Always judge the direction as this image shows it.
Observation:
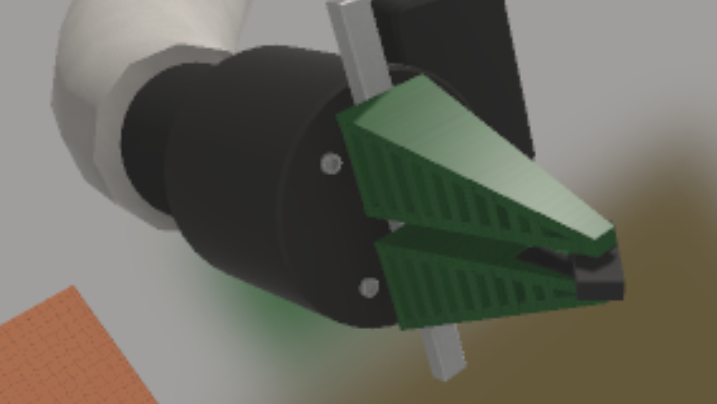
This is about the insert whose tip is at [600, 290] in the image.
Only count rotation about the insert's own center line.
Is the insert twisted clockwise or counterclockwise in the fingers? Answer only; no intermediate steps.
Clockwise
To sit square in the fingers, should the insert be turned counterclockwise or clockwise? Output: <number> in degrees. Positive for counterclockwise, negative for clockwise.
10
